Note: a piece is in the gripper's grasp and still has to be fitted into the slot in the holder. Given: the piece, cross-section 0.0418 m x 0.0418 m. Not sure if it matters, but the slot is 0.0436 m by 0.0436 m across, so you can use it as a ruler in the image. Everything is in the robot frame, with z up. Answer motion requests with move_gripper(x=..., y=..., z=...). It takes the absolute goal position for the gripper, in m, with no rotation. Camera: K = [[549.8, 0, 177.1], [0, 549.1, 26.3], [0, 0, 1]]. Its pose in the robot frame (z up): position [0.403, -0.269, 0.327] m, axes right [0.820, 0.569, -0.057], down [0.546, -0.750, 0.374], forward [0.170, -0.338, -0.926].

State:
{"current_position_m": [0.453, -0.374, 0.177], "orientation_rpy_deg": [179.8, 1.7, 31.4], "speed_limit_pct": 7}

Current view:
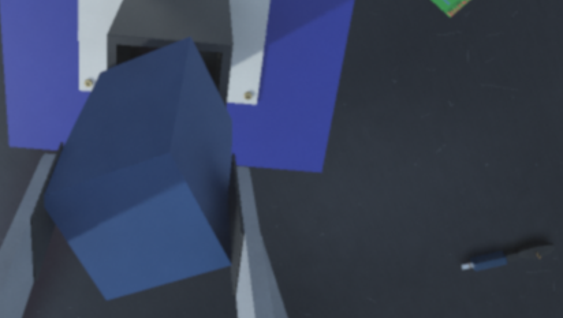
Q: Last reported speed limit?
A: 7%
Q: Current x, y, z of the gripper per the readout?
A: [0.453, -0.374, 0.177]
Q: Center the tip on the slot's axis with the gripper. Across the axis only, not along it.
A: move_gripper(x=0.453, y=-0.374, z=0.177)
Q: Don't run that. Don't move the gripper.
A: move_gripper(x=0.453, y=-0.374, z=0.177)
